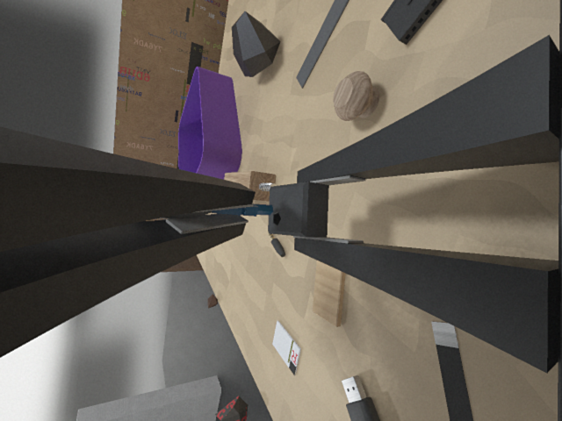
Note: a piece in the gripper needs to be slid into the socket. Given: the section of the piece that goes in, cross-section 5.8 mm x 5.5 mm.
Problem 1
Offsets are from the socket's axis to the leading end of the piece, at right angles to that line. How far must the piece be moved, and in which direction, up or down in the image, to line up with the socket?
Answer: 5 mm down

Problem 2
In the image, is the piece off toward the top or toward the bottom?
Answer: Top
